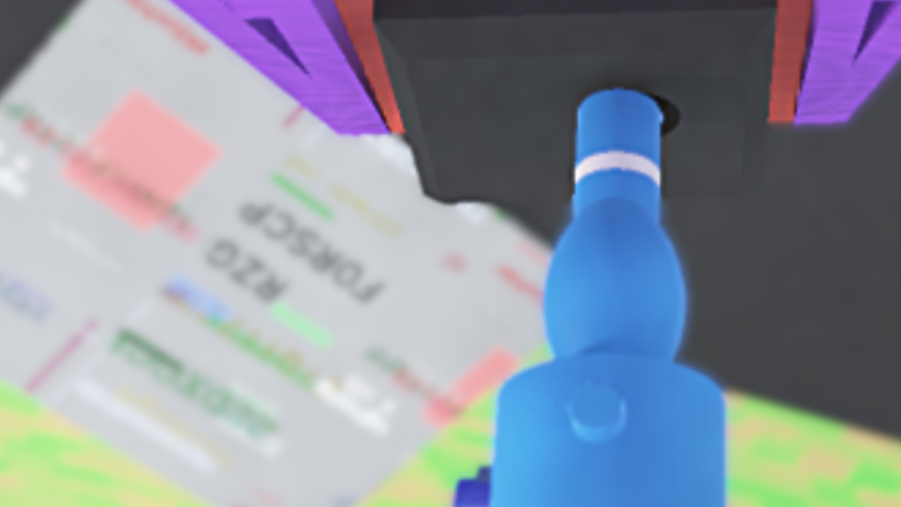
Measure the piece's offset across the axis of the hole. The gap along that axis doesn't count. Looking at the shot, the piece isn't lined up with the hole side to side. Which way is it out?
Left

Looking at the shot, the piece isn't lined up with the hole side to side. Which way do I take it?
Right

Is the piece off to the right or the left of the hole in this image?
The left

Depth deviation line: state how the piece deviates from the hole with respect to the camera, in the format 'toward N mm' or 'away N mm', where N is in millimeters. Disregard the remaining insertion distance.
toward 2.8 mm

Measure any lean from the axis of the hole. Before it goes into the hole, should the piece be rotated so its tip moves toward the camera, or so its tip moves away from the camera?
It should be rotated so its tip moves toward the camera.

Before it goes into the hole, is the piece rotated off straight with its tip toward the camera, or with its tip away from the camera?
It's rotated with its tip away from the camera.

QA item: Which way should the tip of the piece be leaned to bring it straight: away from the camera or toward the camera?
The tip should be leaned 2° toward the camera.

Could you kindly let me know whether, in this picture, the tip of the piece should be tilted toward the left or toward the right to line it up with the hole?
The tip should be tilted toward the left.

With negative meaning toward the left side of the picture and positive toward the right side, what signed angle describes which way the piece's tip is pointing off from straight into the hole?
+2°

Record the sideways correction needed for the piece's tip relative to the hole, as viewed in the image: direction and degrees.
Left, 2°
